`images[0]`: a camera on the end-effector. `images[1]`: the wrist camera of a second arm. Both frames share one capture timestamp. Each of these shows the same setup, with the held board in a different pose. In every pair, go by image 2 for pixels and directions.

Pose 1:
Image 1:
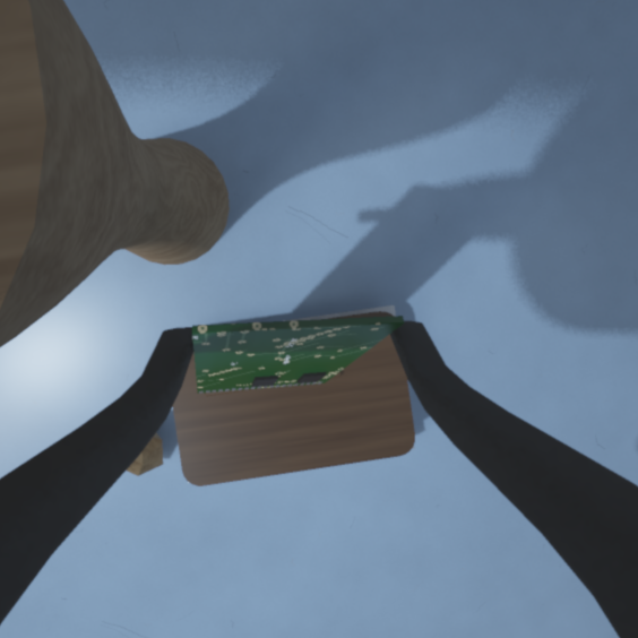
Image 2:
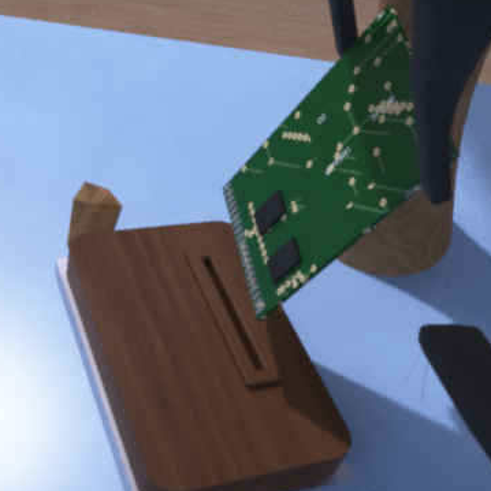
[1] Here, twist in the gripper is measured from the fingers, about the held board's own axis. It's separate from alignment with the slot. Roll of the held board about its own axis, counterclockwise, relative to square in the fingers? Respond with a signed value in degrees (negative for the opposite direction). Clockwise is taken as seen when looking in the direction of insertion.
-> +4.5

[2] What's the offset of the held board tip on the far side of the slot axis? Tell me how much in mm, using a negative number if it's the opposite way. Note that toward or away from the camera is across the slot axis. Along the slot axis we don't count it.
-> +0.8

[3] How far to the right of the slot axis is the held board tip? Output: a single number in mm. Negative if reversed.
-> -2.8

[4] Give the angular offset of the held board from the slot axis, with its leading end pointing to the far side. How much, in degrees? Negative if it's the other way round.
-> +1.2
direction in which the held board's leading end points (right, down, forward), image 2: [-0.52, 0.48, 0.71]

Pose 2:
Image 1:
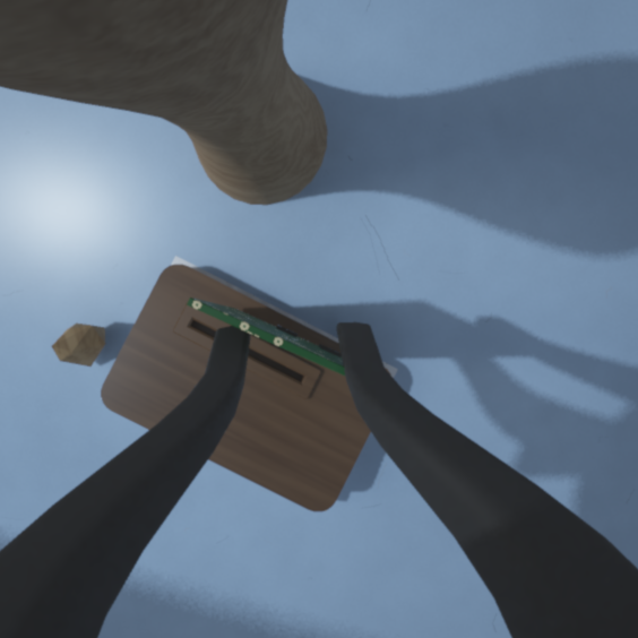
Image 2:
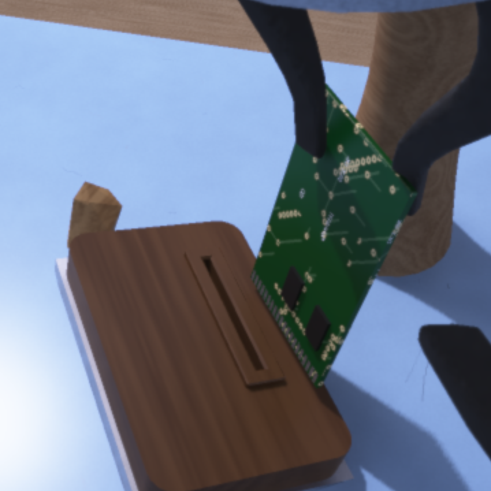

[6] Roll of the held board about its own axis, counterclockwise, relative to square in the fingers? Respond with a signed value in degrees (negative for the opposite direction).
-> -26.0

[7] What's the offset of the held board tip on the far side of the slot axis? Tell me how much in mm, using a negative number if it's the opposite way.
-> -1.4

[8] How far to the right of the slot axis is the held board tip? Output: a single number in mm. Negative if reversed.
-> +15.2
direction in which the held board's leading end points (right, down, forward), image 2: [-0.18, 0.66, 0.73]

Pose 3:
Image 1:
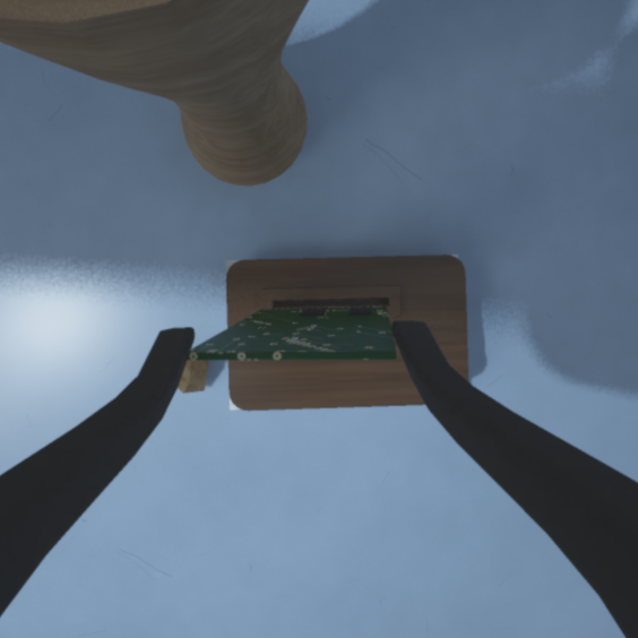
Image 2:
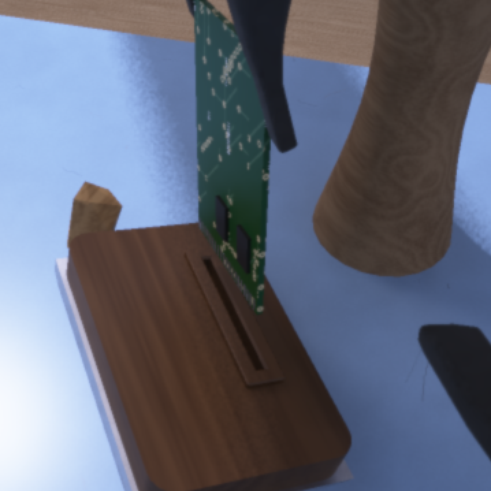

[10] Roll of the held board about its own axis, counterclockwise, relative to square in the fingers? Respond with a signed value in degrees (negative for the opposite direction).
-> +0.8

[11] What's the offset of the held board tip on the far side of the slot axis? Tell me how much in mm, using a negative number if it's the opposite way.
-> +1.6

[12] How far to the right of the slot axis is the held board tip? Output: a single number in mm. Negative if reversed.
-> -4.6

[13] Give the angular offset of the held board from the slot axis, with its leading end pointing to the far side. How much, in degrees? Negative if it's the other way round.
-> -3.2
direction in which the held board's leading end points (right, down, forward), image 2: [0.02, 0.75, 0.67]
